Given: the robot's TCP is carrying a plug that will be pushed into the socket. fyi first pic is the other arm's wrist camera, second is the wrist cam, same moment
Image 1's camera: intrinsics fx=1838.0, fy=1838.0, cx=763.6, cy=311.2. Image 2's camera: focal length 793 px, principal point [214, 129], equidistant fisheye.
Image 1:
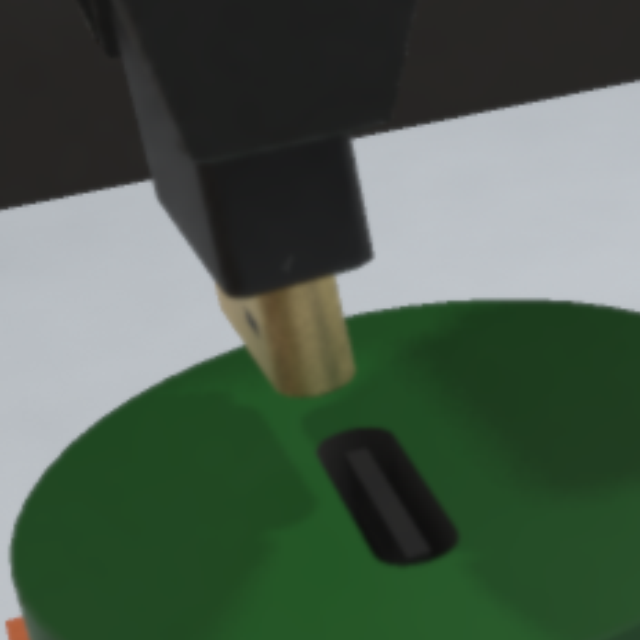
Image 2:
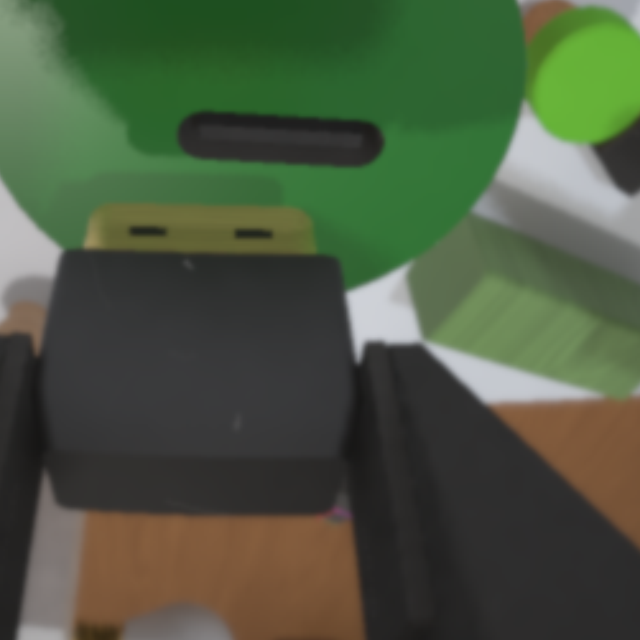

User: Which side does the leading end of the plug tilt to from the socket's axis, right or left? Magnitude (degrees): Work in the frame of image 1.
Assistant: Right, 1.4 degrees
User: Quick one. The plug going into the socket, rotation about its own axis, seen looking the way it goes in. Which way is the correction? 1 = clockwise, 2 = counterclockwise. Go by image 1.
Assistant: 1
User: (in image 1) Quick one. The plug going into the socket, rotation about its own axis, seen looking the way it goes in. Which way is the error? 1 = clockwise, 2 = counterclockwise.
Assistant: 2
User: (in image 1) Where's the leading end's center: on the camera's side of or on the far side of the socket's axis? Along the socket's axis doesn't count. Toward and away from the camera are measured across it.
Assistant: Far side
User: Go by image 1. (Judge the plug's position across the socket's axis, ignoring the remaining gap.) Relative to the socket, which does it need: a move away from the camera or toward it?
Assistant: toward
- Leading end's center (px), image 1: [284, 339]
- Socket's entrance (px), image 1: [384, 491]
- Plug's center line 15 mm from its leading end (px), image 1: [248, 175]
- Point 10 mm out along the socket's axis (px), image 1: [366, 387]
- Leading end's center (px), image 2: [201, 225]
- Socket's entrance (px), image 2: [282, 140]
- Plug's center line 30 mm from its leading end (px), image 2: [195, 457]
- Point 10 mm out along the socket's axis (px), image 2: [288, 190]
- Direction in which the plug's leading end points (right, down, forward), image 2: [0.00, -0.56, 0.83]
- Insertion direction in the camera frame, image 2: [0.00, -0.54, 0.84]
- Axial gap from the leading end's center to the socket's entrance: 11.7 mm
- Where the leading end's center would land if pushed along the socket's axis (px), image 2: [202, 165]
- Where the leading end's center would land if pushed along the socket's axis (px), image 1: [307, 458]
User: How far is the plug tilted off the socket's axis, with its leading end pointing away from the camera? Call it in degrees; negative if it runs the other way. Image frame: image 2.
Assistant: -1.4
